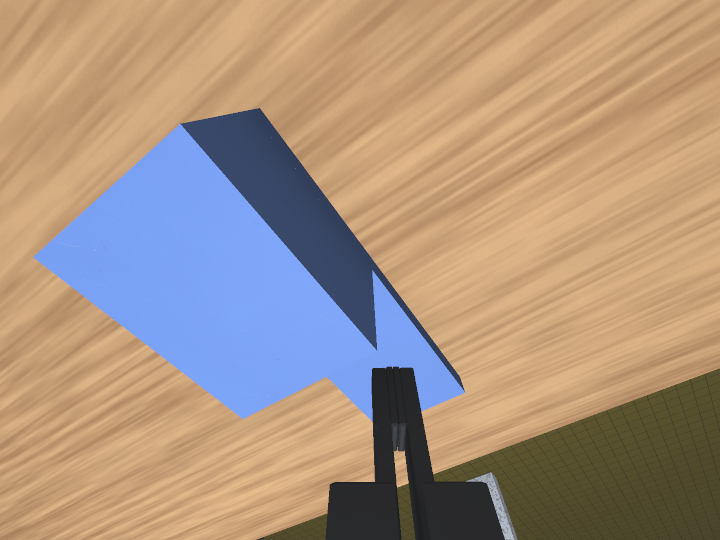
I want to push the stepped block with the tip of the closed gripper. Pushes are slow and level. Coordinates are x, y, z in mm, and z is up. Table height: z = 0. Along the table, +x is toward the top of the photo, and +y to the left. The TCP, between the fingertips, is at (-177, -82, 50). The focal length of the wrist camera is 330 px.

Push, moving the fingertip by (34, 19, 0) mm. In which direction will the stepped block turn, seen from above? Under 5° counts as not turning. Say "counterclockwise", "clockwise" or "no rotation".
counterclockwise

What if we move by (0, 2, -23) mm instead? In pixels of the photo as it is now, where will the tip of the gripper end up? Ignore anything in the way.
(383, 336)

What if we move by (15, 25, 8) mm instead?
(317, 365)

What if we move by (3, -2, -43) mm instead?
(389, 303)

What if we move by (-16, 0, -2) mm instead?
(390, 404)

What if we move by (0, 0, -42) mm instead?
(384, 310)

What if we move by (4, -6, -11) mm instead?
(405, 349)
